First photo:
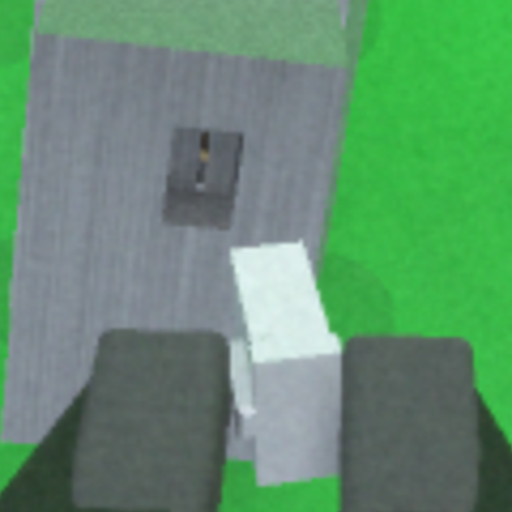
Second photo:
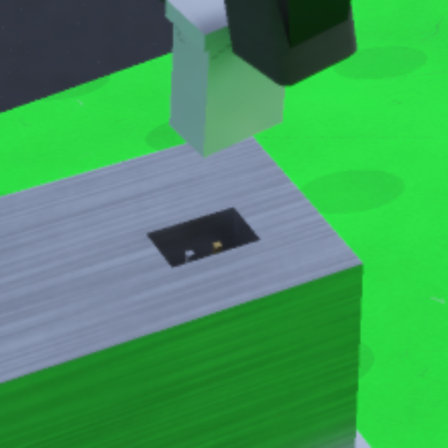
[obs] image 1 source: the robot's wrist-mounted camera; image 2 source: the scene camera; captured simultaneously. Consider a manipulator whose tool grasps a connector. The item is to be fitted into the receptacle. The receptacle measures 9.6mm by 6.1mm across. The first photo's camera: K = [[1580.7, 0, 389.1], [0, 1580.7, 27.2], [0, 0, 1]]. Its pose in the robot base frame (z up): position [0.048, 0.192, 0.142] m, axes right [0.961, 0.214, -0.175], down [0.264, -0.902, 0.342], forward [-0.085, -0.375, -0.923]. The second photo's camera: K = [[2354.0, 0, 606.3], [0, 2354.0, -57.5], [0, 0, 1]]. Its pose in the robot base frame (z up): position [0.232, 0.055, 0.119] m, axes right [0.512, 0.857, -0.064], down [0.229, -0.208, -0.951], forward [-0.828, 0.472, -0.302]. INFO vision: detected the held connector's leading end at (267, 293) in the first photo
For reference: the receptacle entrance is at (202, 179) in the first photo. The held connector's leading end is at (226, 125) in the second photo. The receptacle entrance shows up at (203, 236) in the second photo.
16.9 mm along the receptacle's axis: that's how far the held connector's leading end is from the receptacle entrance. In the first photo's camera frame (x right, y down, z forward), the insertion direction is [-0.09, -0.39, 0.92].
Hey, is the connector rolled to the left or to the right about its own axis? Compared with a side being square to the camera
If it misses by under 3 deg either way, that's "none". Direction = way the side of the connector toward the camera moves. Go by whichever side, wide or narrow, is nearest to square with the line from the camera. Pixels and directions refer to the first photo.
right
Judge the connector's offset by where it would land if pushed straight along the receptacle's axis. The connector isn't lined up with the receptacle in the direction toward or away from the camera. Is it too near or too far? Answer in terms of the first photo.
Too far
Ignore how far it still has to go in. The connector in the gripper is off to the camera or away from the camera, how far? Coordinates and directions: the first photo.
Away from the camera, 1 mm.
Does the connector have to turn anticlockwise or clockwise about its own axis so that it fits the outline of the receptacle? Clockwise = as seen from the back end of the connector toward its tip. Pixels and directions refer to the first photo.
clockwise
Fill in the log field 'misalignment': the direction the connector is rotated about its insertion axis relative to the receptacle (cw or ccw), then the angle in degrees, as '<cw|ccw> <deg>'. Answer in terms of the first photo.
ccw 9
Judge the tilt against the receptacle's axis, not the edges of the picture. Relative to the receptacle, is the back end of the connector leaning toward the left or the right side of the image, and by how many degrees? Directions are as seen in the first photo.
Toward the right side, 7 degrees
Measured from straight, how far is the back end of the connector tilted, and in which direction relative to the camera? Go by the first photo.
2°, away from the camera
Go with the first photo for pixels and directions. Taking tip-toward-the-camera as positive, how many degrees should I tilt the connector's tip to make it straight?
-2 degrees
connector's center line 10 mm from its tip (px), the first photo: (287, 371)
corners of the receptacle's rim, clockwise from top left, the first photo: (173, 126), (244, 133), (230, 230), (161, 224)
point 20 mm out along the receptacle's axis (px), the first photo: (197, 305)
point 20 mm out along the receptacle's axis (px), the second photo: (203, 69)
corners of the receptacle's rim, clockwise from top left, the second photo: (145, 233), (233, 206), (261, 239), (172, 268)
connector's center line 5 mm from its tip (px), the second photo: (228, 85)
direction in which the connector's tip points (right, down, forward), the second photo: [-0.14, 0.79, 0.59]
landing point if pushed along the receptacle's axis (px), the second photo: (225, 267)
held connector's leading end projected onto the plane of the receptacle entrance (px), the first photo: (264, 188)
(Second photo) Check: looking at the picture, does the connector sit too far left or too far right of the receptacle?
Too far right
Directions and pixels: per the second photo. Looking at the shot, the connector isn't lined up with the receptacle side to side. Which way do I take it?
Left
